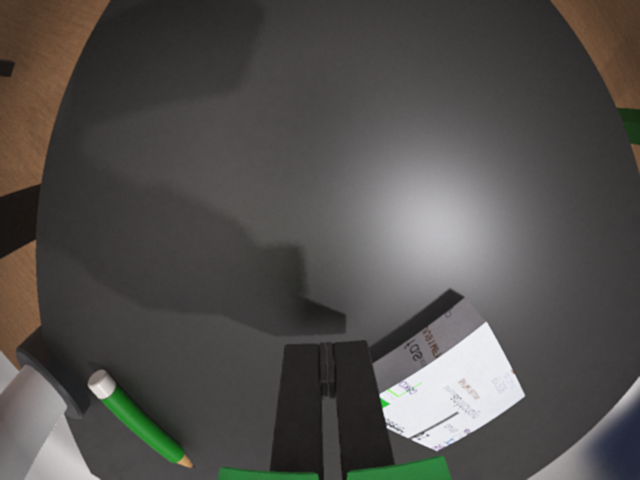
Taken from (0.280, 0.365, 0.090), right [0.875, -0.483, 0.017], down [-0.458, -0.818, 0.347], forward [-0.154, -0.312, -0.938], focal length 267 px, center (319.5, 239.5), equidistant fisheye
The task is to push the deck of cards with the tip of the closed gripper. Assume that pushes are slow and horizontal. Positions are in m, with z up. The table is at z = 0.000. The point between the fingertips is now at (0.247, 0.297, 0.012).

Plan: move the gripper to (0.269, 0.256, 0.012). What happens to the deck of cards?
It slides along with almost no turn.

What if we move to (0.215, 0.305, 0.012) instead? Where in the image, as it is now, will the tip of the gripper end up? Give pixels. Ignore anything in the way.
(250, 363)
